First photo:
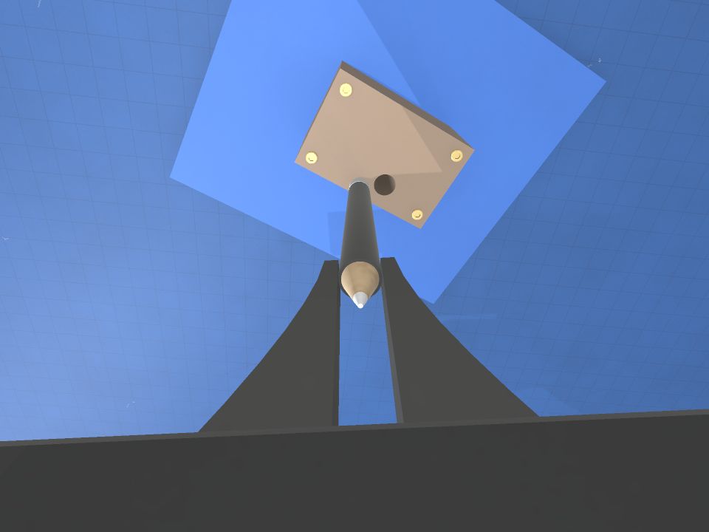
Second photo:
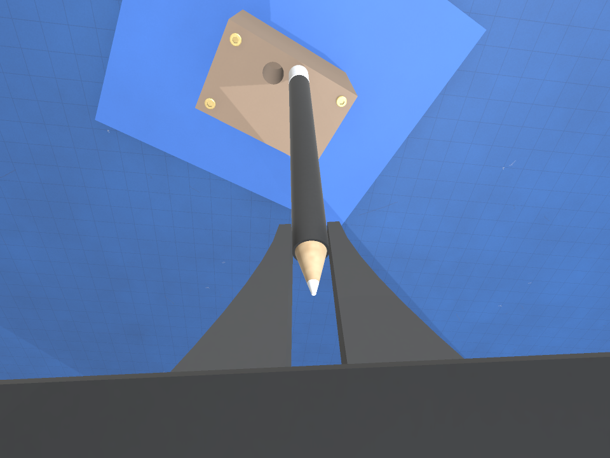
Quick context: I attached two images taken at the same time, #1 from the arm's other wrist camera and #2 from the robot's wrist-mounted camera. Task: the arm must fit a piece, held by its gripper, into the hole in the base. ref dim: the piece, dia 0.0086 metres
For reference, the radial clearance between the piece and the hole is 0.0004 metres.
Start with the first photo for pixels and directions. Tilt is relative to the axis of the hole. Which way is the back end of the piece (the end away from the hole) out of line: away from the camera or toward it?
Toward it
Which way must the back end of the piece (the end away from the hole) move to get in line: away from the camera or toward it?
Away from the camera
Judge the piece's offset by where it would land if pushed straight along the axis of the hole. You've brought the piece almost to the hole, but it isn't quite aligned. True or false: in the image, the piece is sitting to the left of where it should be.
True
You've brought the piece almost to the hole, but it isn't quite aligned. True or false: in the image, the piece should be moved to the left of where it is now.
False
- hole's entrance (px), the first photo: [384, 184]
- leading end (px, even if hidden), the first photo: [359, 187]
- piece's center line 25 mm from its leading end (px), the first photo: [359, 198]
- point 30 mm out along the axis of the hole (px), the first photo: [390, 210]
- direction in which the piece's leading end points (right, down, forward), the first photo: [0.01, -0.35, 0.94]
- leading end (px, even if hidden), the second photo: [298, 74]
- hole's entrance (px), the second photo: [273, 73]
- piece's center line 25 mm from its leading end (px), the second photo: [300, 99]
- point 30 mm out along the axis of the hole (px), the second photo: [269, 91]
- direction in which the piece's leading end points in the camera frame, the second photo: [-0.04, -0.70, 0.72]
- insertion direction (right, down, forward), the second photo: [-0.02, -0.58, 0.82]
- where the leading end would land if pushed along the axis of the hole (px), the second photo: [298, 72]
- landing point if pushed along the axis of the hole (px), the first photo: [358, 185]
